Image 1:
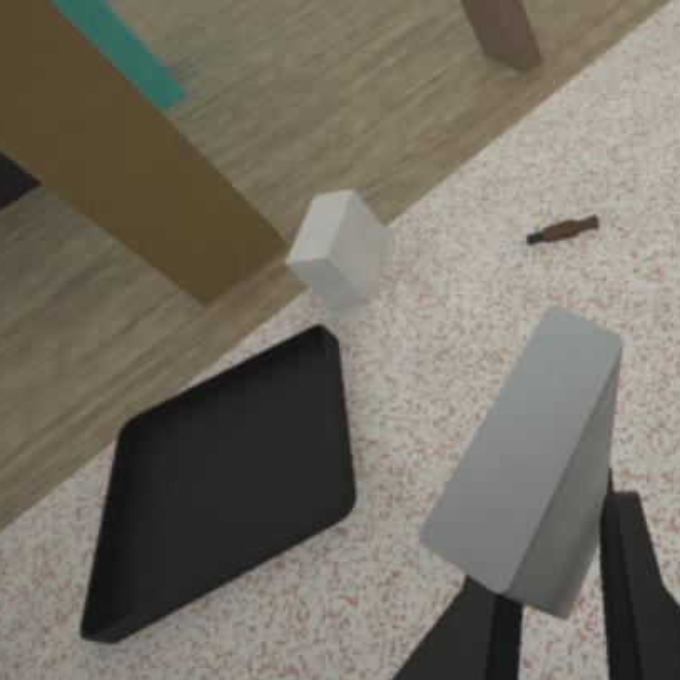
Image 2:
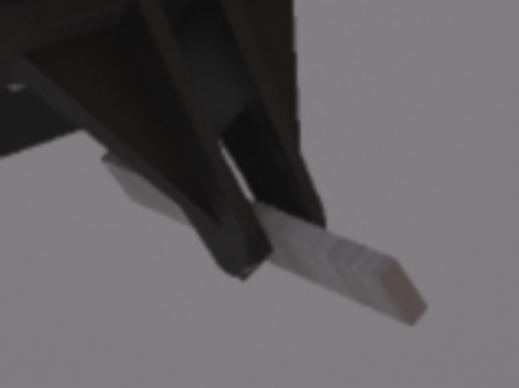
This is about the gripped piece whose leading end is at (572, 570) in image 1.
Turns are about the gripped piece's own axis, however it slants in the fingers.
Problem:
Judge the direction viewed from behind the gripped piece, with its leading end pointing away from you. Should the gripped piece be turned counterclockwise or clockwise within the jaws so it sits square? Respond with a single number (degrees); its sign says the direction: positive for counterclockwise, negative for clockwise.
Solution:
28.0
